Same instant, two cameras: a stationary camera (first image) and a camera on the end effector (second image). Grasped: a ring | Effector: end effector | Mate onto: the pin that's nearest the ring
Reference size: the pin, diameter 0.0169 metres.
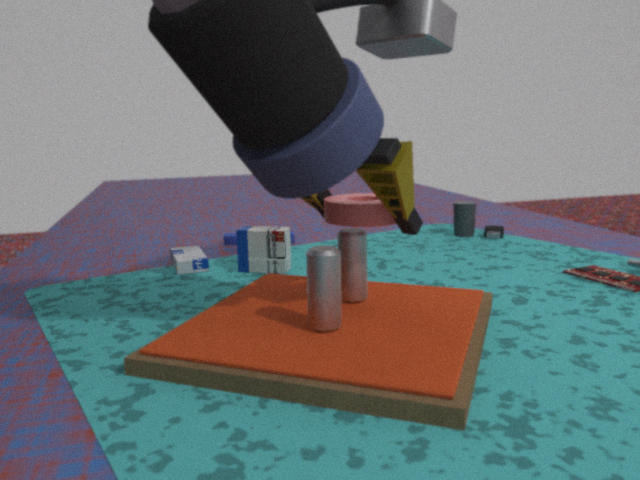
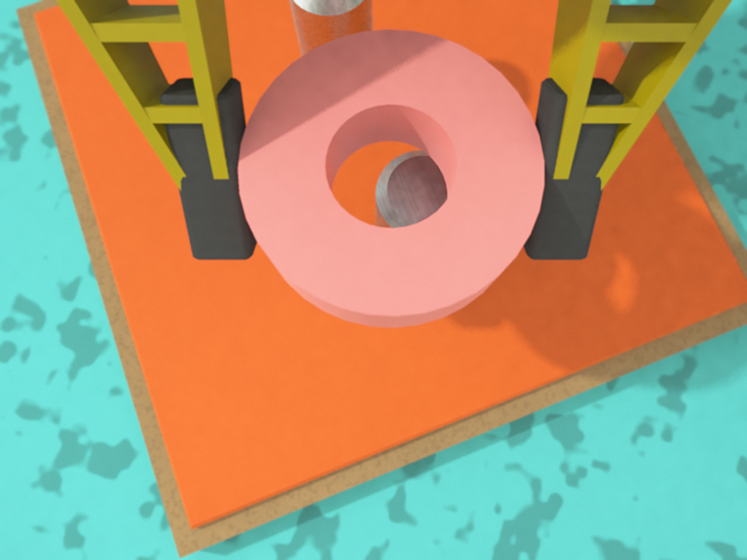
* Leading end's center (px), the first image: (364, 219)
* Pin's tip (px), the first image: (352, 230)
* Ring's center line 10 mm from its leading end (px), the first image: (363, 202)
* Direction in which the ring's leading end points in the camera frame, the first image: [0.02, 0.98, 0.20]
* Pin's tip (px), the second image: (423, 189)
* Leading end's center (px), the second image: (389, 194)
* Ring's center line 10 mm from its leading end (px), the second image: (390, 170)
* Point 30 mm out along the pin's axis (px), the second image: (441, 102)
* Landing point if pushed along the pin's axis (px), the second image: (388, 206)
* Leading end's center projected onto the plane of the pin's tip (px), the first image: (364, 230)
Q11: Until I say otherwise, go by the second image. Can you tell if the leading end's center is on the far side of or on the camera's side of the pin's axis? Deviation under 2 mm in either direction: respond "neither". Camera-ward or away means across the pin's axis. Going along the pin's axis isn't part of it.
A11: Camera's side
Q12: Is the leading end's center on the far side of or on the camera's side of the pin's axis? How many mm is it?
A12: 4 mm to the camera's side
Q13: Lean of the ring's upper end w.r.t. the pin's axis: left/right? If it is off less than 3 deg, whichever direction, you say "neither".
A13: neither
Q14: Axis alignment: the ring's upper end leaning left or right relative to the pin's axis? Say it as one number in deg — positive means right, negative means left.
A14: 0
